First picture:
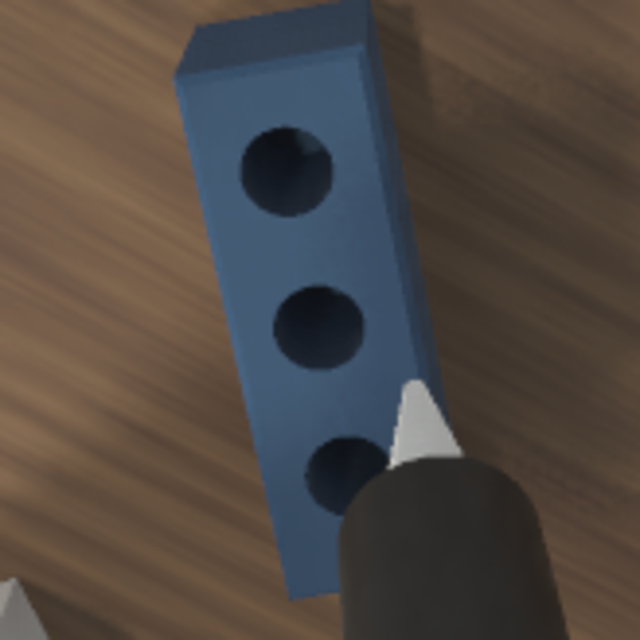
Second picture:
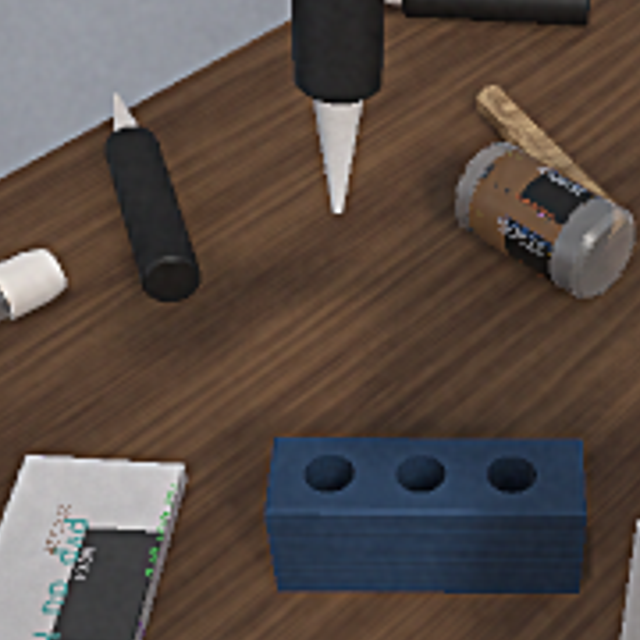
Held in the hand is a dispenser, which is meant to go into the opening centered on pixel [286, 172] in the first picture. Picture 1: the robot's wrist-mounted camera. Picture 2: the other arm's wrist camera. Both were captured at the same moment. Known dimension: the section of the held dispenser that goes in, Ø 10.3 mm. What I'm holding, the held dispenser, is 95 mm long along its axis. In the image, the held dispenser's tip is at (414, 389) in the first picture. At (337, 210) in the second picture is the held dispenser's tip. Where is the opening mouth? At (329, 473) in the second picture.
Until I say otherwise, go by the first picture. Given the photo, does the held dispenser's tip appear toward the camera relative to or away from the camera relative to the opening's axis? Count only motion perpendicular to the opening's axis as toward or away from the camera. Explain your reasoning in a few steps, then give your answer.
The first picture: leading end at (414, 389), opening at (286, 172)
The second picture: leading end at (337, 210), opening at (329, 473)
Let g be the gap along the axis, d the offset away from the first picture's camera, and s the offset to the right in the first picture
s ≈ 15.9 mm
In the first picture it looks 17.9 mm out along the axis: 0.29 g + 0.95 d - 0.1 s = 17.9
In the second picture it looks 53.3 mm out along the axis: 0.67 g - 0.31 d + 0.67 s = 53.3
Solving: g = 64.1 mm, d = 1.0 mm
Answer: Away
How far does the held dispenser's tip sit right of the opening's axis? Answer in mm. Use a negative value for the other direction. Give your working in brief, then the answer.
Leading end at (414, 389), opening at (286, 172)
Gap along the axis ≈ 63.9 mm
Pushed straight in, it lands at (413, 193)
Its miss has a component of 128.2 px right
Scale that way ≈ 8.06 px/mm
Offset = 128.2 / 8.06 = 15.9 mm
Answer: +15.9
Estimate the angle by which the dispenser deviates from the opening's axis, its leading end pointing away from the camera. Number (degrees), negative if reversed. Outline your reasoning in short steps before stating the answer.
Leading end at (414, 389)
30 mm back along its center line: (440, 548)
If it were straight, that would be at (415, 530)
The difference has a component of 16.9 px away from the camera
At about 11.02 px/mm, that's 16.9 / 11.02 = 1.5 mm
Its back end leans asin(1.5 / 30) = 3° that way, so its leading end points toward the camera
Answer: -3
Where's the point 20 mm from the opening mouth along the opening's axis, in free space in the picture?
(276, 221)
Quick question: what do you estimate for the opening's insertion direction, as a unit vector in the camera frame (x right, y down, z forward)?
[0.00, -0.33, 0.94]
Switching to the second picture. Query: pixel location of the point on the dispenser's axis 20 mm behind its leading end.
(337, 123)
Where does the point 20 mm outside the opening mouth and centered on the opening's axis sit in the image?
(322, 413)
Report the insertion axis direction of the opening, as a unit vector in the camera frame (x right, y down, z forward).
[-0.04, 0.63, 0.77]
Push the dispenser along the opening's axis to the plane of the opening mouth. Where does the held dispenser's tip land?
(356, 426)
